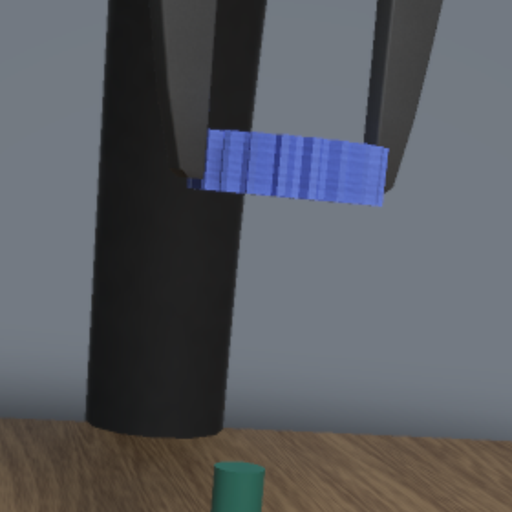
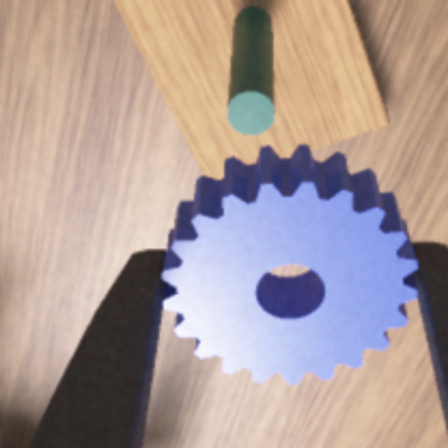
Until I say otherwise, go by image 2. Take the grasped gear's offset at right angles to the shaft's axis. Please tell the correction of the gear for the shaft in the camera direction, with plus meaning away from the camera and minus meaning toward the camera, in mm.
+3.6 mm

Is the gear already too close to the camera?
Yes

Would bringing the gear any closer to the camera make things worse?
Yes

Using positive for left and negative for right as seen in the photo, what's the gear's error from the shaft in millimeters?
-7.8 mm

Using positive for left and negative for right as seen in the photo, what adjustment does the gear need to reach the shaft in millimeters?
+7.8 mm

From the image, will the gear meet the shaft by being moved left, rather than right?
Yes
